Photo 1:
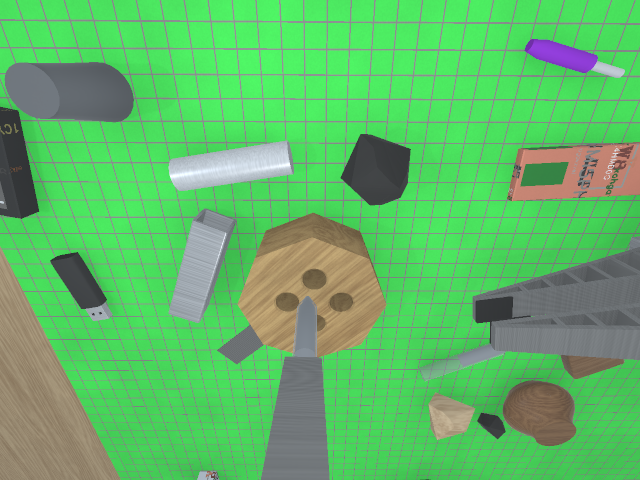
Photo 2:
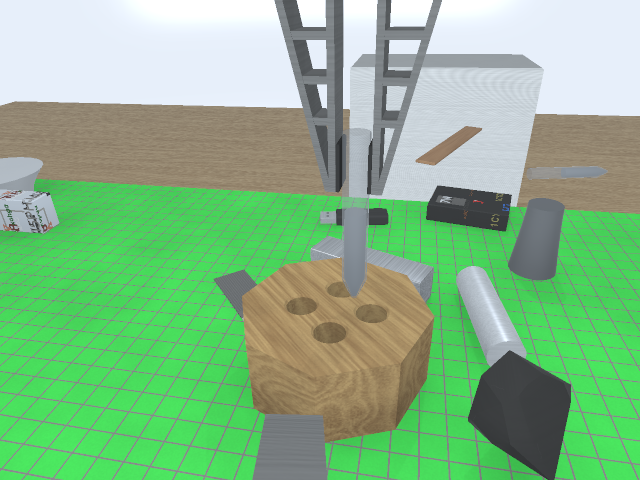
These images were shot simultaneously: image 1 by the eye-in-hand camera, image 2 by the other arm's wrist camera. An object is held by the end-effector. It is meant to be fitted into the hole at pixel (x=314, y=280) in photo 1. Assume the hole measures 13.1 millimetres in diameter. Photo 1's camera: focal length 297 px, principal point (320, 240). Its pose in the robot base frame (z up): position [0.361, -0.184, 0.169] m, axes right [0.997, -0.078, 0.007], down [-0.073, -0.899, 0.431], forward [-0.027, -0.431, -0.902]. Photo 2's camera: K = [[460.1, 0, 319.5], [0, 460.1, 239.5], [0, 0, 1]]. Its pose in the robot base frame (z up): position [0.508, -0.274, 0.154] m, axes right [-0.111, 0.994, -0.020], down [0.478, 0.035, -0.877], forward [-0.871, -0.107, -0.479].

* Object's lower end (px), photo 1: (307, 297)
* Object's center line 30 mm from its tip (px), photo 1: (305, 339)
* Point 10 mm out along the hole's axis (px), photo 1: (314, 291)
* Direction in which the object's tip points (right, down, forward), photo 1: [-0.01, -0.43, 0.90]
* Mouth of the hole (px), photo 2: (371, 311)
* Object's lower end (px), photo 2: (353, 296)
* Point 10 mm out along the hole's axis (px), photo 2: (372, 292)
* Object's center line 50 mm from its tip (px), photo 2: (355, 186)
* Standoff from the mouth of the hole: 4.4 mm
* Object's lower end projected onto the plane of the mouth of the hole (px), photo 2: (353, 304)
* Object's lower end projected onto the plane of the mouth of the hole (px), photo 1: (307, 292)
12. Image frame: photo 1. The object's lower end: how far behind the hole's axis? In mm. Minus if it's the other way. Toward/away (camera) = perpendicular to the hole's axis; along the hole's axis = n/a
8.1
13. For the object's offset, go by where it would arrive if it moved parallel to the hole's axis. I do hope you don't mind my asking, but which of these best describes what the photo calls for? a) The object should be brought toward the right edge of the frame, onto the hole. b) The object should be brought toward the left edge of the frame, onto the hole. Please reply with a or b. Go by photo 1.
a
